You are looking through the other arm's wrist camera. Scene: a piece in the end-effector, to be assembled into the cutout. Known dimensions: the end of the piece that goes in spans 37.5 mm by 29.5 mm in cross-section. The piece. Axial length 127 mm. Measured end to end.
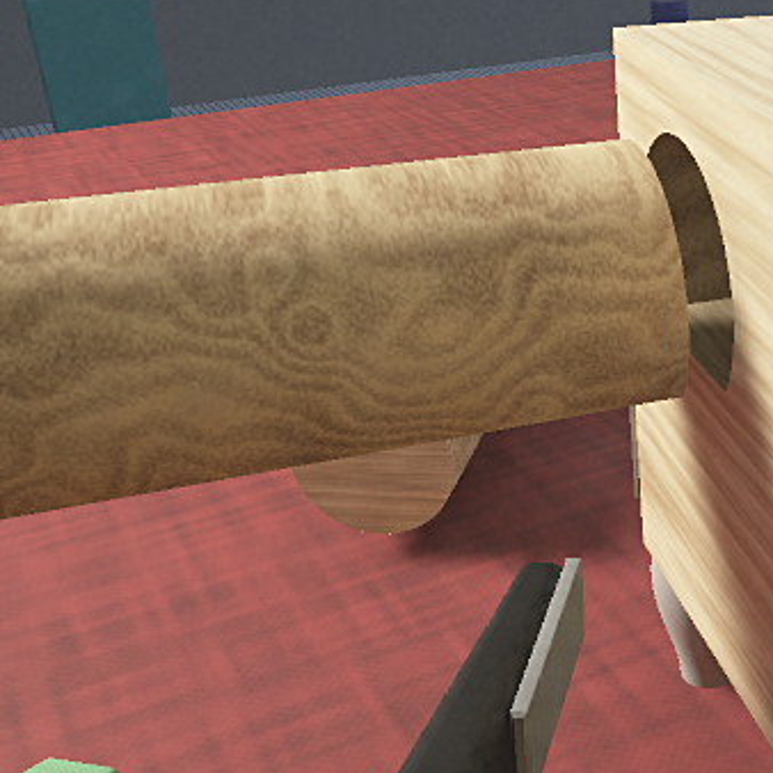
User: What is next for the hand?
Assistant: It's lined up and straight, so push it straight in.
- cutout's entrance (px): (683, 274)
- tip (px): (643, 279)
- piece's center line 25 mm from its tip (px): (456, 307)
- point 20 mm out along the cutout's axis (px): (538, 296)
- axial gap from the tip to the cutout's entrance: 6 mm
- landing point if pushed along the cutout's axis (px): (682, 274)
